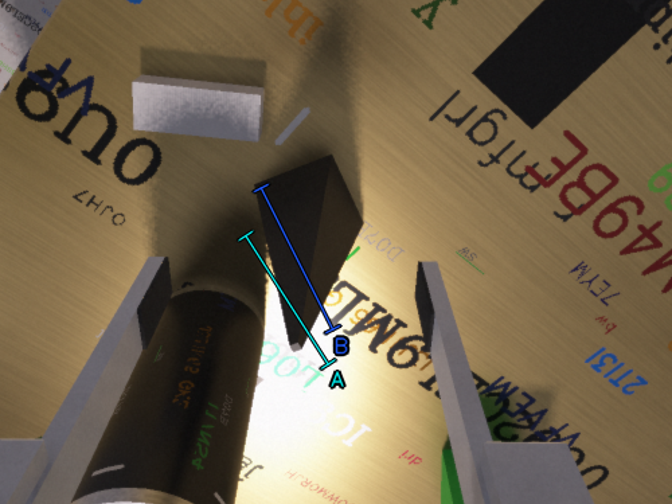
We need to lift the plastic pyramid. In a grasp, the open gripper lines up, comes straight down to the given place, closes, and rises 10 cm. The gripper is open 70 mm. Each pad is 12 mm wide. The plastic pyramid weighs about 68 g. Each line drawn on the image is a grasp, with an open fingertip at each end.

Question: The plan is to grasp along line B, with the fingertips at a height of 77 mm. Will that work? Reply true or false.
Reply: true
